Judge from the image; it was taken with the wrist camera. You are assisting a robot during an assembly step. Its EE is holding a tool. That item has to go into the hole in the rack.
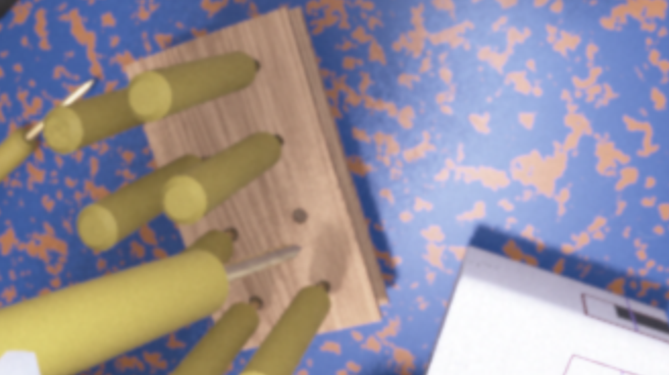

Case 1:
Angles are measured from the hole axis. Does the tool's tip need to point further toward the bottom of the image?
No
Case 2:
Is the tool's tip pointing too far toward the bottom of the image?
Yes
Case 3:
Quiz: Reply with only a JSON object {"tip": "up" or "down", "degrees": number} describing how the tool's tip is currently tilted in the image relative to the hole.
{"tip": "down", "degrees": 9}
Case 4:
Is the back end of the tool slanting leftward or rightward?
It slants leftward.
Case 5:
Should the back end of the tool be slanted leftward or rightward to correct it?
It should be slanted rightward.
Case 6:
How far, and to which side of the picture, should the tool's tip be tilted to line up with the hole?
11° to the left
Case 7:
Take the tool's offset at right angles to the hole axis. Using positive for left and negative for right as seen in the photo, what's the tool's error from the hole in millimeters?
-21.8 mm
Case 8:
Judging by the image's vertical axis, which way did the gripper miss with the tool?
Up
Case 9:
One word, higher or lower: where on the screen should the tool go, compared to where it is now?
lower
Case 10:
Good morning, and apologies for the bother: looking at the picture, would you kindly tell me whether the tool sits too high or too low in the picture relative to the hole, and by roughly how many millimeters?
Too high, by 14.0 mm
